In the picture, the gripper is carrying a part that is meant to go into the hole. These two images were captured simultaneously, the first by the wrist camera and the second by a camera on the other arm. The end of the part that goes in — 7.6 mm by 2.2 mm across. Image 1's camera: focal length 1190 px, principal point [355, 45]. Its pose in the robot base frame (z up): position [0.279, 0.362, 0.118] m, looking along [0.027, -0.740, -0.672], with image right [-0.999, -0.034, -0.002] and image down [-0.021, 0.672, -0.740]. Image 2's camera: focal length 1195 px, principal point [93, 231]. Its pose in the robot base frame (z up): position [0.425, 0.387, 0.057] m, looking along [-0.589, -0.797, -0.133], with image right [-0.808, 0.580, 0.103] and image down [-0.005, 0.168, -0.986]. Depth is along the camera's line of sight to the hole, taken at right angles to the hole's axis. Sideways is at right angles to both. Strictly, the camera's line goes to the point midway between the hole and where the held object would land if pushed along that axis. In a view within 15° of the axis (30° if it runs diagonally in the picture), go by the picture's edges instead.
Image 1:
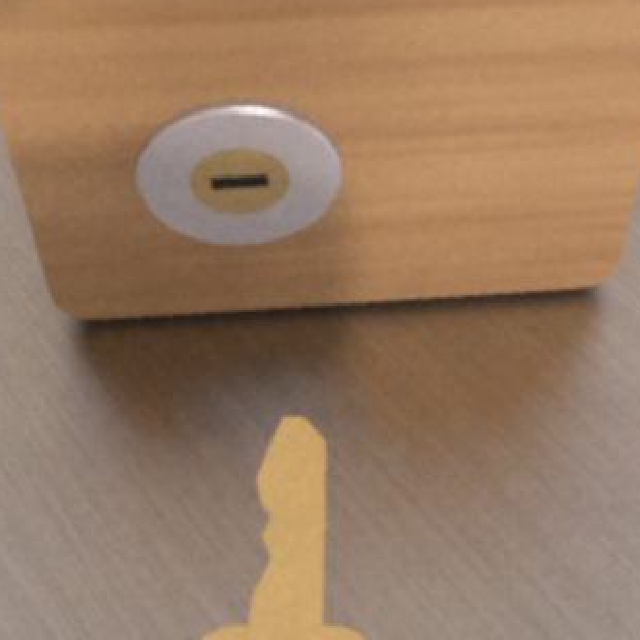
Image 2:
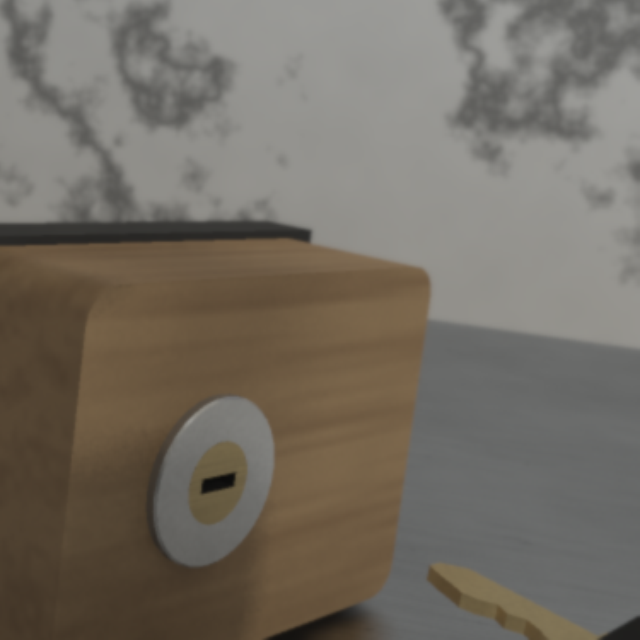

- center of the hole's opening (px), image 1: [239, 181]
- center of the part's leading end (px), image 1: [293, 421]
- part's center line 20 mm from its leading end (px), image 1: [286, 602]
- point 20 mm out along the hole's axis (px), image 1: [240, 304]
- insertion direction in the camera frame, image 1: [-0.08, -0.67, 0.74]
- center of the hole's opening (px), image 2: [218, 483]
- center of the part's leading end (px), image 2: [433, 571]
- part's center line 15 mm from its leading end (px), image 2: [528, 622]
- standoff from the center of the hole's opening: 35.2 mm
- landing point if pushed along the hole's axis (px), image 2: [241, 488]
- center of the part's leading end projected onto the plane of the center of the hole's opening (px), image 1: [283, 188]
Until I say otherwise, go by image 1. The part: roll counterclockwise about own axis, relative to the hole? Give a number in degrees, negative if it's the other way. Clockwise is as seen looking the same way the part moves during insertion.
0
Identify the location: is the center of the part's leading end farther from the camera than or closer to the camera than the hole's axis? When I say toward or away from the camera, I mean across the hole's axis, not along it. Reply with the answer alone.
farther
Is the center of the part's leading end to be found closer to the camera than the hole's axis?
no
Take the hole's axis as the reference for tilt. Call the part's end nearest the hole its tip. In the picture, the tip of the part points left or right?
right
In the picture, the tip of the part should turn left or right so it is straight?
left
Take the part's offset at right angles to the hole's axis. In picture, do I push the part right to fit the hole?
No
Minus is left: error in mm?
6.0 mm
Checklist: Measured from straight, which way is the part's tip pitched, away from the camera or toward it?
The tip is pitched 3° toward the camera.
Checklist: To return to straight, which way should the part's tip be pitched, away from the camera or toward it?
The tip should be pitched 3° away from the camera.
